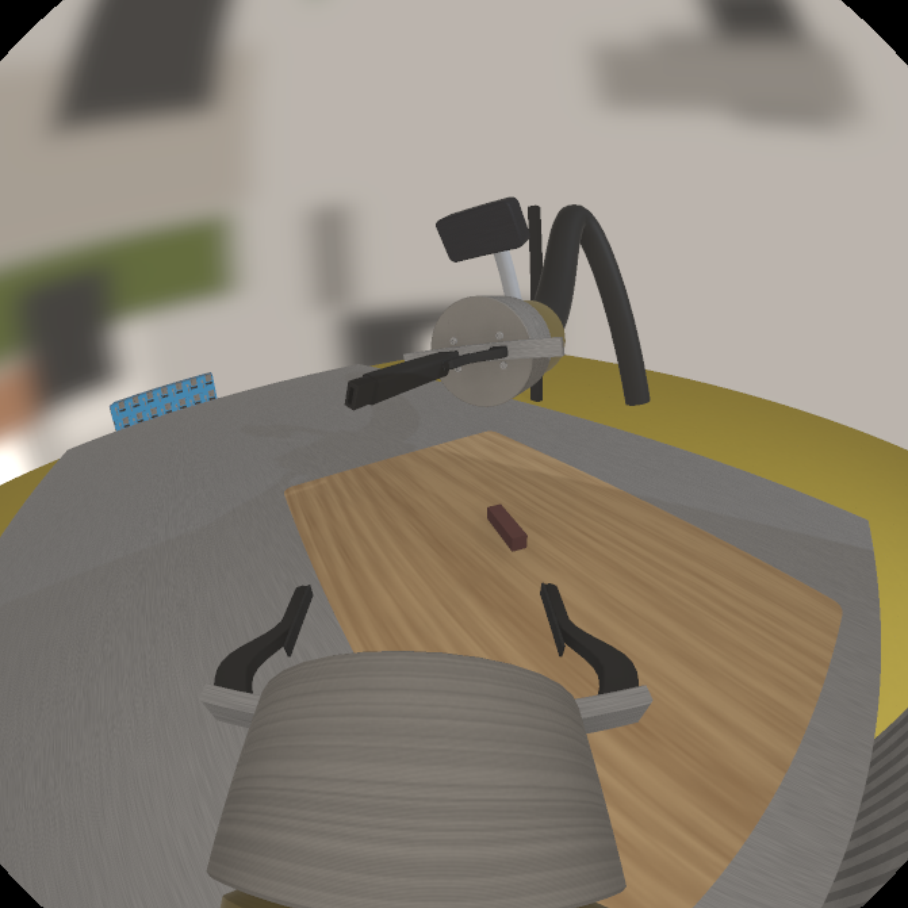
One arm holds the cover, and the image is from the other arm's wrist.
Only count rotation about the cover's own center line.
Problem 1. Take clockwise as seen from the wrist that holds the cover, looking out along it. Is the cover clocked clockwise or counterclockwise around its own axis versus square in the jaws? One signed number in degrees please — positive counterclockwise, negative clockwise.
30
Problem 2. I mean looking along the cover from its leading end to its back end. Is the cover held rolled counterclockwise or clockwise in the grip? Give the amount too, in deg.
Clockwise, 30°
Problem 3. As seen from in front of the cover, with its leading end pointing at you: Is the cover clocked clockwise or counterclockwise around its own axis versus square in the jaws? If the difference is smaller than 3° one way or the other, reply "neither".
Clockwise
